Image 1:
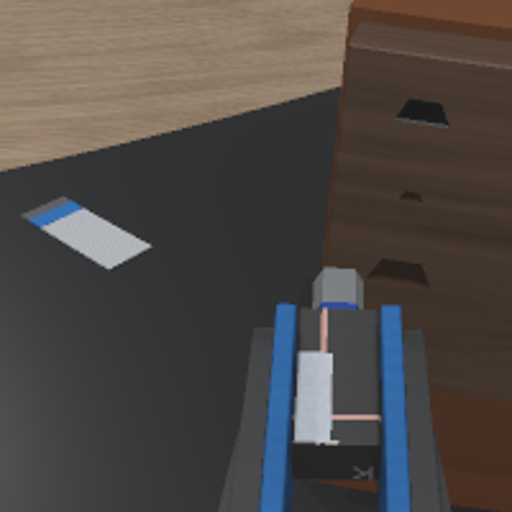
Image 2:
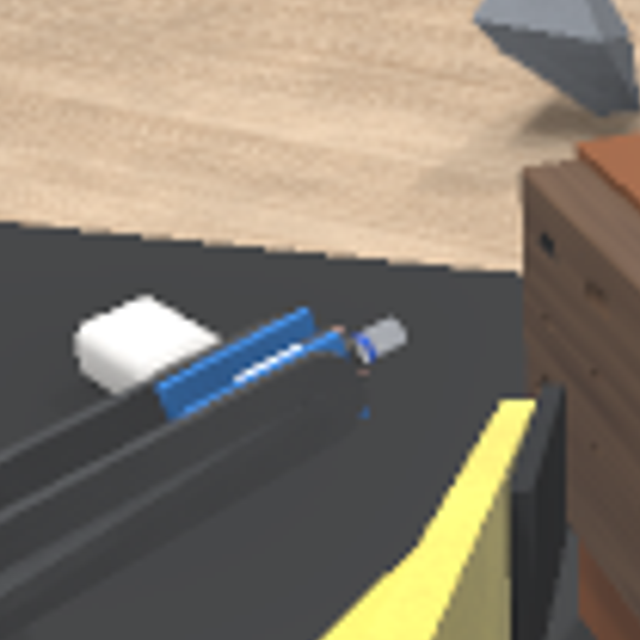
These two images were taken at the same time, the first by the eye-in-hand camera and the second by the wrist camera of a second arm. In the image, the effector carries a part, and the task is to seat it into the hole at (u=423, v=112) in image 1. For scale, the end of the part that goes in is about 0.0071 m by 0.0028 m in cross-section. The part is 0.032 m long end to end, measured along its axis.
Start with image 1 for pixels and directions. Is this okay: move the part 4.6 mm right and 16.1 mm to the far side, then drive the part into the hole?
No. That move goes the wrong way. Tilt the part's back end 13° left and 10° to the near side, pivoting on its tip. Twist it 3° clockwise, as seen from its back end. Move the part 4.6 mm right and 16.1 mm to the near side. Then guide it straight in.
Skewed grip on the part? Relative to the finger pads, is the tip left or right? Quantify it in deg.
0°
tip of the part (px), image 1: x=339, y=274
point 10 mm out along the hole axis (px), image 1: x=416, y=138
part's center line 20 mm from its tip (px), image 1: x=337, y=383
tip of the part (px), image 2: x=397, y=327
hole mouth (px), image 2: x=547, y=243
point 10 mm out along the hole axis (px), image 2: x=496, y=253
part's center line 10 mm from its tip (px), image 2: x=352, y=351
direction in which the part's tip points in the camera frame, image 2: [0.77, -0.43, 0.47]
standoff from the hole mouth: 27.9 mm
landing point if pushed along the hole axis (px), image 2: x=534, y=299
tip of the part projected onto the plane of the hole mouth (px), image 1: x=371, y=185
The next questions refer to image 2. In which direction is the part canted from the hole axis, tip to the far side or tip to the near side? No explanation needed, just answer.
far side
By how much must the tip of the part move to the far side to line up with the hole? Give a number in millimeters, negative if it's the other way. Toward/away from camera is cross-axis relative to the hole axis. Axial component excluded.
-13.4
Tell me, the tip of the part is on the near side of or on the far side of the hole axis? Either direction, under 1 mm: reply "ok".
far side
